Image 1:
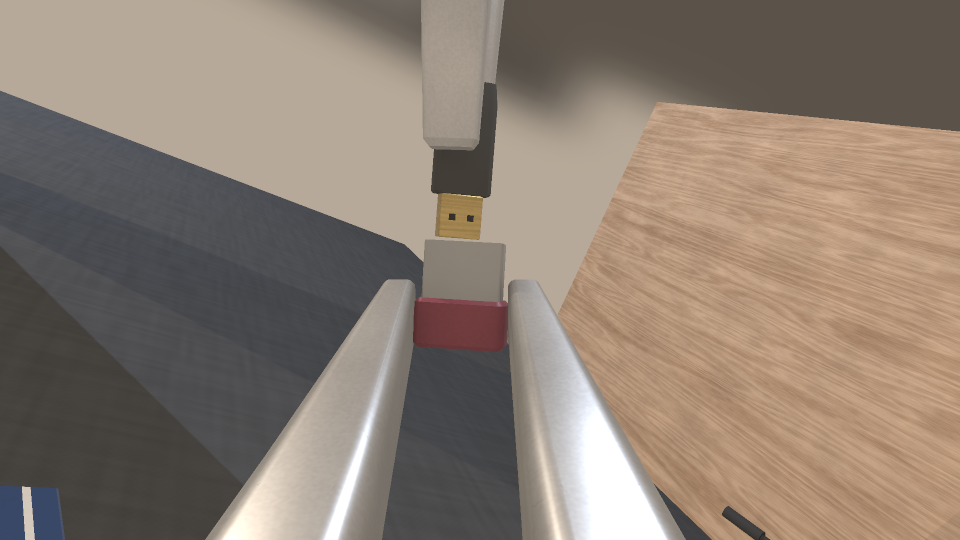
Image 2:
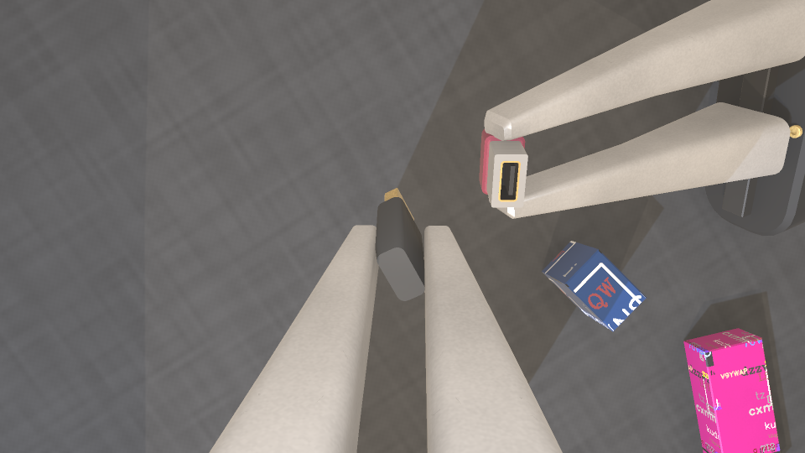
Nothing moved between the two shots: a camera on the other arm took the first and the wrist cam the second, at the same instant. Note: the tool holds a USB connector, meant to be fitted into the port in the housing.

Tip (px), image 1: (457, 238)
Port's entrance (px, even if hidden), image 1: (466, 242)
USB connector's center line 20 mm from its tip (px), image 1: (462, 166)
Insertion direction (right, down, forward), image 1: [-0.06, 1.00, 0.00]
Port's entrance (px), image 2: (509, 181)
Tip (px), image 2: (399, 206)
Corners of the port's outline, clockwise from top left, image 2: (502, 162), (518, 162), (515, 199), (500, 199)
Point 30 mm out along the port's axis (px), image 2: (526, 224)
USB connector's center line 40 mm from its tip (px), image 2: (401, 268)
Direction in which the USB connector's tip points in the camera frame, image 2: [-0.01, -0.42, 0.91]
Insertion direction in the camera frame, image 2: [0.02, -0.44, 0.90]
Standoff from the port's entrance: 2.3 mm
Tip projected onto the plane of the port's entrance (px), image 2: (399, 203)
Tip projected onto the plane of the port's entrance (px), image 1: (456, 246)
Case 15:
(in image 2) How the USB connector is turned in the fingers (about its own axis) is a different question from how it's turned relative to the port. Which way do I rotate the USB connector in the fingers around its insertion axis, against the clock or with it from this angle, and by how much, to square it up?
With the clock, 26°
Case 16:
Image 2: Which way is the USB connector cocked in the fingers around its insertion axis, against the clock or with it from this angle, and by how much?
Against the clock, 26°
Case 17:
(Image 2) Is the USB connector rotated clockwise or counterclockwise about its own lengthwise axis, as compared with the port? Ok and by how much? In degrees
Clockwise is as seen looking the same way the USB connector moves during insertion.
Counterclockwise, 26 degrees
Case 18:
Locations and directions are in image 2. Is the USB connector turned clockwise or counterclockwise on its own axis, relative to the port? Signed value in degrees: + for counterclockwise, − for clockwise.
26
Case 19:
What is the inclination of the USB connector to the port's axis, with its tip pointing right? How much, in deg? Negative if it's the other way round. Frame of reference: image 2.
-2
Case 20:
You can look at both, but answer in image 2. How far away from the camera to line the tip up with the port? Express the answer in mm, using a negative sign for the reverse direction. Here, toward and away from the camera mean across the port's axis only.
-1.3
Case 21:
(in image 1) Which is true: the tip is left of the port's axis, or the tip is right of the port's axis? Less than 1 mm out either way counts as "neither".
Left
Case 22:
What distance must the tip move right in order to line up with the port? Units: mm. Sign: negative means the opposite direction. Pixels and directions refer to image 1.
2.3
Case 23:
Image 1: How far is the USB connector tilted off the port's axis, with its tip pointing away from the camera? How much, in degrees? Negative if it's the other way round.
2
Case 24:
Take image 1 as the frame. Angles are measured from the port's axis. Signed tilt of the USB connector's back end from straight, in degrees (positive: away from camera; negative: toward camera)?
-2°
